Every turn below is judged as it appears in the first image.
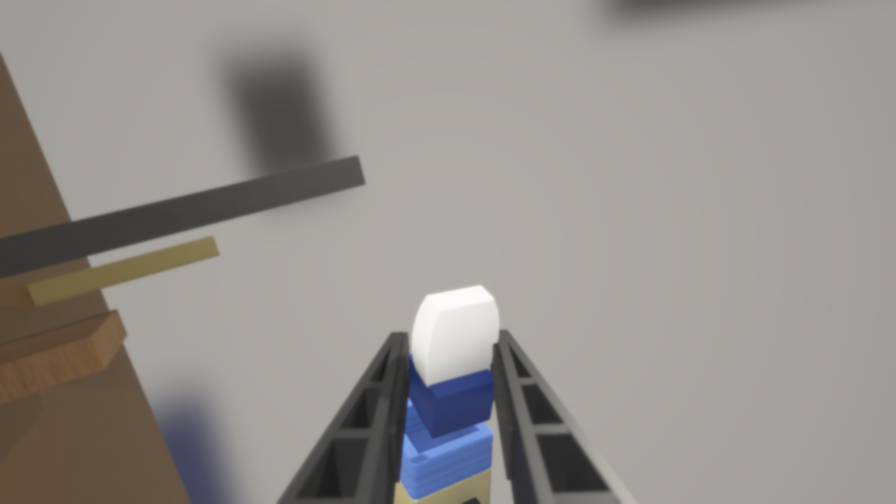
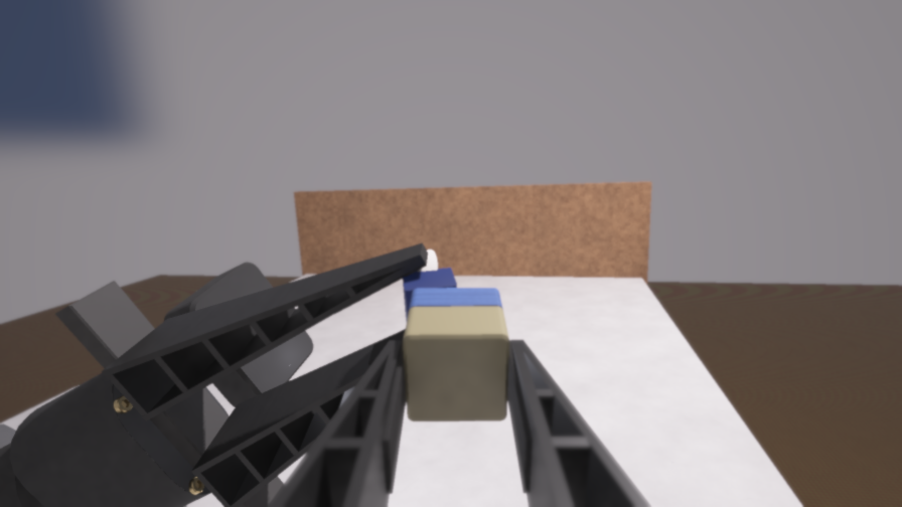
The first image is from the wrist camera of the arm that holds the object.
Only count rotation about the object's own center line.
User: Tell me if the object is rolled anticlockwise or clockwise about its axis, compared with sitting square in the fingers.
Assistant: Anticlockwise

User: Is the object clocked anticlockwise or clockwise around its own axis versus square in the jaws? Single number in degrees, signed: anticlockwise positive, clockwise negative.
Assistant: +26
